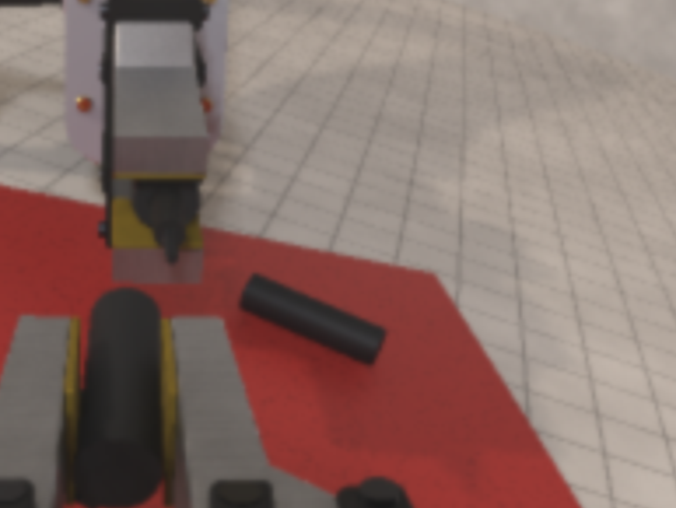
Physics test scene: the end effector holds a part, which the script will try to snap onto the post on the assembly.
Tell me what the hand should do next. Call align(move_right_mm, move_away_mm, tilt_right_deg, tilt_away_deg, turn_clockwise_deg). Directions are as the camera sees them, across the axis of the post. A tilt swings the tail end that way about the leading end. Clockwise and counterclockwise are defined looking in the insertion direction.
align(8.6, 0.2, 2, 2, 0)

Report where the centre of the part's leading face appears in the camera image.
(125, 318)

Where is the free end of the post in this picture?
(172, 259)

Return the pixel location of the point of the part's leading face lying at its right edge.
(161, 316)

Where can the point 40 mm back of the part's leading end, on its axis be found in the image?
(117, 462)

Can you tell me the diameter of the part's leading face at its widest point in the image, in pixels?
72 px

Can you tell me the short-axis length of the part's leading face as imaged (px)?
62 px

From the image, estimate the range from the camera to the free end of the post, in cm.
19.8 cm

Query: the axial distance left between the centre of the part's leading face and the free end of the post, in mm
21 mm

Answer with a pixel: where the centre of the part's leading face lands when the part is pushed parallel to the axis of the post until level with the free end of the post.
(125, 260)

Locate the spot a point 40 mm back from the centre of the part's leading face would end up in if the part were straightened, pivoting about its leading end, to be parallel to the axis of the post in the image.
(127, 468)
